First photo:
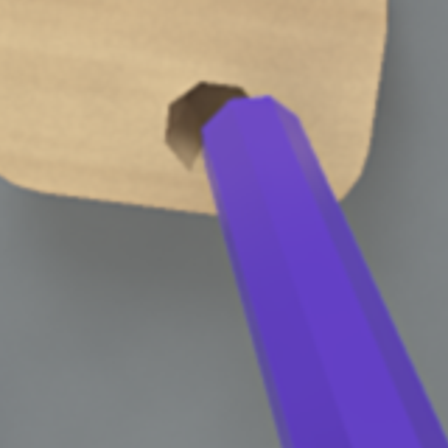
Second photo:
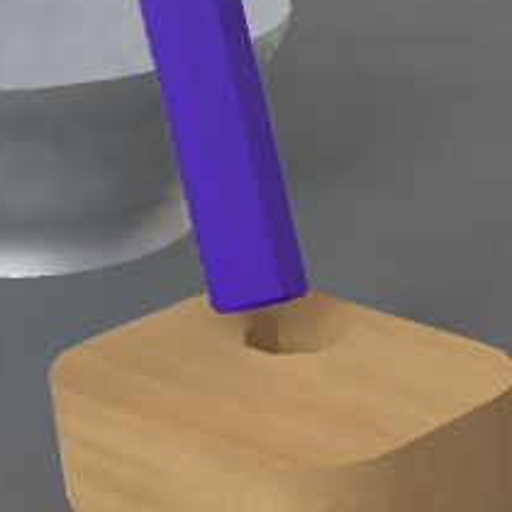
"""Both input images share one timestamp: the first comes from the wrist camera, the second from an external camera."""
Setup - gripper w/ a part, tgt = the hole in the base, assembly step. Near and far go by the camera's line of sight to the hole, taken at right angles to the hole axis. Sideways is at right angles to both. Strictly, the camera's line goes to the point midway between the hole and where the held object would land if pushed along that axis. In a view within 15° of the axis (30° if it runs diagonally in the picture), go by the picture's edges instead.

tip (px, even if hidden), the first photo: [250, 136]
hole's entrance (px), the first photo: [215, 130]
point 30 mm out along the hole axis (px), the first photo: [164, 239]
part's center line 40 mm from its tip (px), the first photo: [329, 354]
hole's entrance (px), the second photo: [296, 334]
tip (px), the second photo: [261, 305]
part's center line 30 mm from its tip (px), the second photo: [205, 67]
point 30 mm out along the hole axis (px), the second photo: [275, 102]
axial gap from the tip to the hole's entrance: 3.1 mm
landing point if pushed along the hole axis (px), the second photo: [263, 327]
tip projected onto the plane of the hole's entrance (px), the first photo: [253, 127]
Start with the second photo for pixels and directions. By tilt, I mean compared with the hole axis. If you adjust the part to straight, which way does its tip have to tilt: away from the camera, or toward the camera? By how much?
Away from the camera, 19 degrees
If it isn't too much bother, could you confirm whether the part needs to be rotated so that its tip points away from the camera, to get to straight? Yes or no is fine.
Yes
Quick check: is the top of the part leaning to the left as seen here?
Yes.
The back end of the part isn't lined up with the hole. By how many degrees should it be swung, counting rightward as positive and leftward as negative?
+8°
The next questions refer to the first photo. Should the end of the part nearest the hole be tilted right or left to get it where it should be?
right
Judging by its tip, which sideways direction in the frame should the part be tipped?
Right
